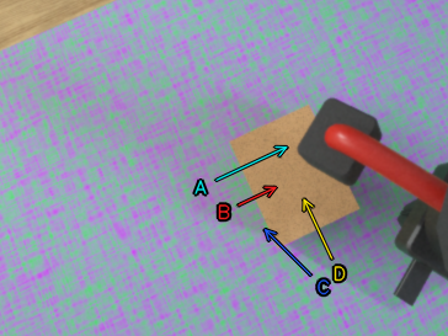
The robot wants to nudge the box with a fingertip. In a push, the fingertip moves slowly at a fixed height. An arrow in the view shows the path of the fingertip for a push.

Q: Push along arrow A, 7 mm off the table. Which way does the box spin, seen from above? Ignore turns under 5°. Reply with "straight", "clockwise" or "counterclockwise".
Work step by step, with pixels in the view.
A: The push goes from [216, 180] to [286, 147].
In the view, it goes mostly right.
The center of mass is at [293, 176].
The push's line passes above the center of mass.
Pushing right, above the center of mass, turns it clockwise.
Answer: clockwise
